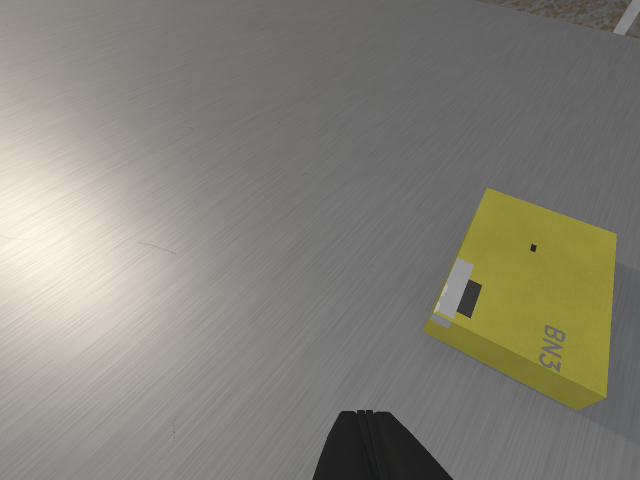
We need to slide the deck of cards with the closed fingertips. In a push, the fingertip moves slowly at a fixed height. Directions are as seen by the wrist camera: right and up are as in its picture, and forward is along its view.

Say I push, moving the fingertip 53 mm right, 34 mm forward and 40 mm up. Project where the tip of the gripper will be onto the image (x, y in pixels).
[479, 291]

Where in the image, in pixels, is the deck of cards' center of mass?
[524, 280]

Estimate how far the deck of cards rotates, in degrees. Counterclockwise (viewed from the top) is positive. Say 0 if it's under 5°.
-7
